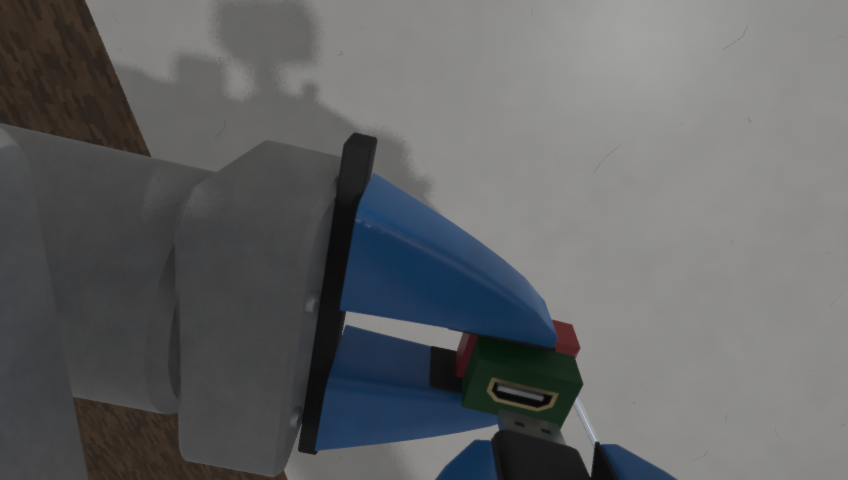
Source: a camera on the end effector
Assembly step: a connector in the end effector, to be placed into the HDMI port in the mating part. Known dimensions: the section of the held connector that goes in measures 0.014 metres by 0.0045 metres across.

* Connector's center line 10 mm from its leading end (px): (535, 454)

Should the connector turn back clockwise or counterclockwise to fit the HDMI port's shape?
counterclockwise

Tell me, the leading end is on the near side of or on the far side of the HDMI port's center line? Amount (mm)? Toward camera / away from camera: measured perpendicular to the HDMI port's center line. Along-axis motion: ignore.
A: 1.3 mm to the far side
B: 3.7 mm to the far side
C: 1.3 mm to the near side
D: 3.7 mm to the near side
B

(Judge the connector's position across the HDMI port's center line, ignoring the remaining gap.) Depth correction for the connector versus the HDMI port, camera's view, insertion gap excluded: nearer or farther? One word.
nearer
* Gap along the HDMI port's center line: 5.1 mm
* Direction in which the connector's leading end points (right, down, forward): [0.03, -0.23, 0.97]
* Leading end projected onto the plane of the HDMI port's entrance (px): (523, 407)
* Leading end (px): (525, 424)

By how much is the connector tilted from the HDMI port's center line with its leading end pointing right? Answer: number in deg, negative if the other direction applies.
-5.8

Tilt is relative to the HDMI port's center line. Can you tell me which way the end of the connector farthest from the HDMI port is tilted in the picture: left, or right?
Right
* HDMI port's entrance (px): (520, 395)

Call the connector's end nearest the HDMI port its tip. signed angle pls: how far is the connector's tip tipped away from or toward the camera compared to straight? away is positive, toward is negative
+11.0°

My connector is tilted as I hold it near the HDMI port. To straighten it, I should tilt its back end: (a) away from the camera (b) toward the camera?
a
